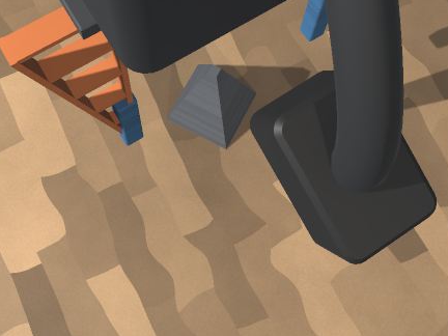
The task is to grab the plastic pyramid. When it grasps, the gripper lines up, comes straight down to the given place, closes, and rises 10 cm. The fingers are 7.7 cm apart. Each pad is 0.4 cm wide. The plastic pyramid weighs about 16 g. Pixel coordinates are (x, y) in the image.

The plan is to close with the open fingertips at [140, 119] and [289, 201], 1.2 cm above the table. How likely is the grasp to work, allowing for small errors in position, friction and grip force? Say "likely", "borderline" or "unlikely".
unlikely
